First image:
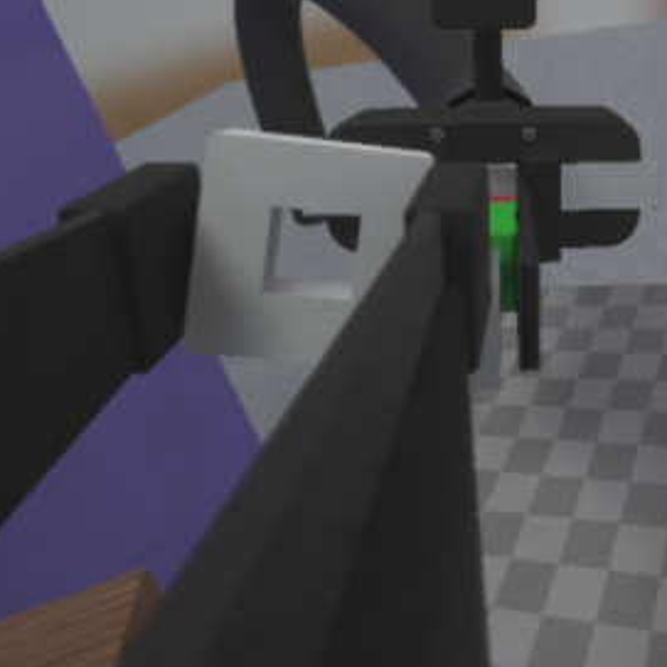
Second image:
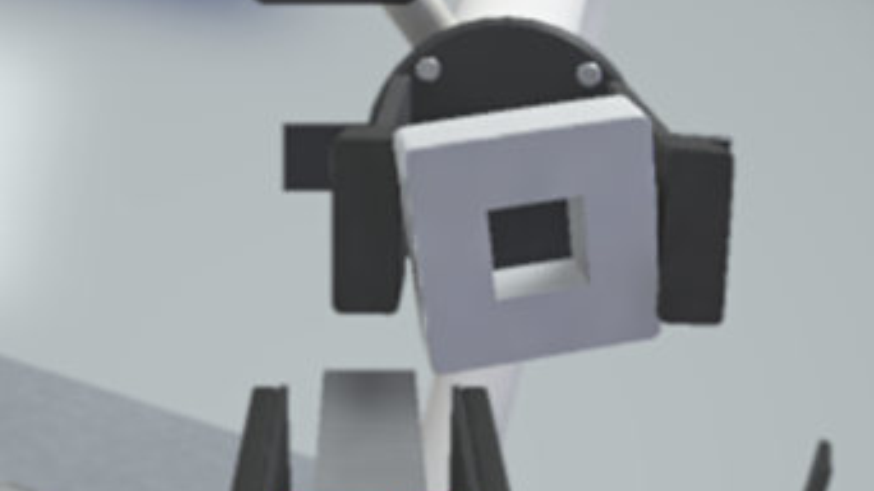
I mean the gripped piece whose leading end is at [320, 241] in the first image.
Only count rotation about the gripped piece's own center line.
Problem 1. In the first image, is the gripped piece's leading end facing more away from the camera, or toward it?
Away

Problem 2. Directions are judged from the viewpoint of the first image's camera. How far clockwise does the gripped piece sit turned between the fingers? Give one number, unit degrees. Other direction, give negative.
+8

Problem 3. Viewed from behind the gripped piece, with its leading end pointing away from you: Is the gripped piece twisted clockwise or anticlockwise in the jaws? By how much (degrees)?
Clockwise, 8°

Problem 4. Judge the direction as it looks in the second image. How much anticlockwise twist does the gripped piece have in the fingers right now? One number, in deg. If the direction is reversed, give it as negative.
+8
